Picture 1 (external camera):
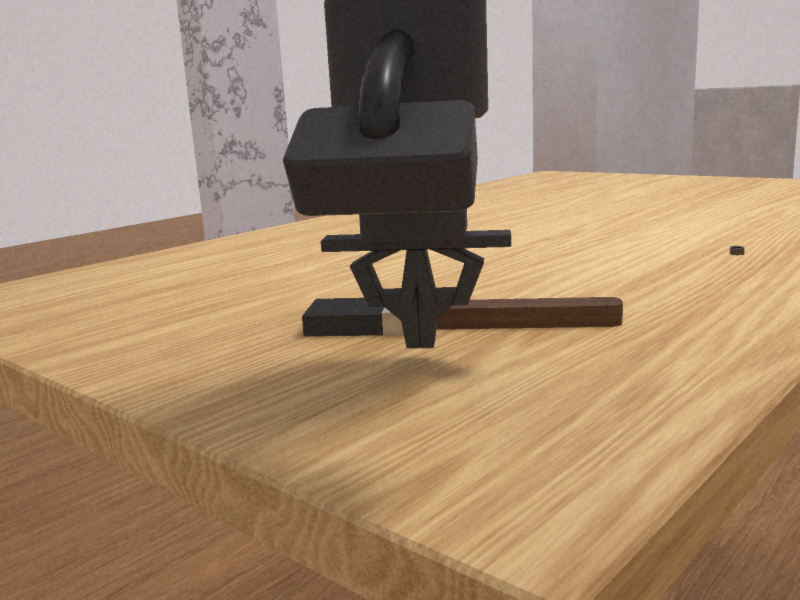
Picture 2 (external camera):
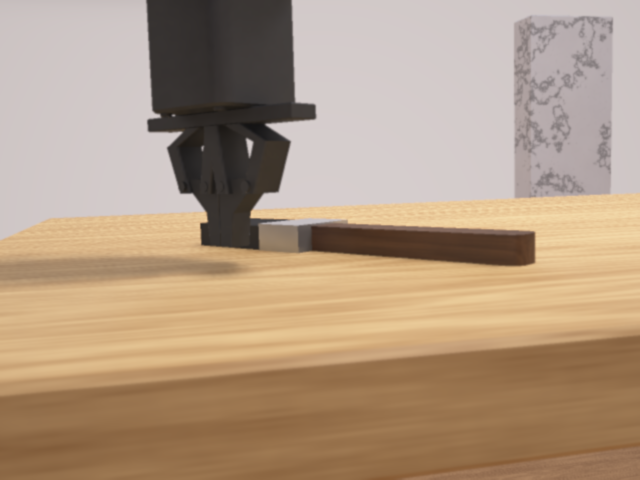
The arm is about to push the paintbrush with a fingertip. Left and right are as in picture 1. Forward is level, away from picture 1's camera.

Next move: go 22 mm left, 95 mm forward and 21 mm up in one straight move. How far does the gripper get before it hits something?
All the way
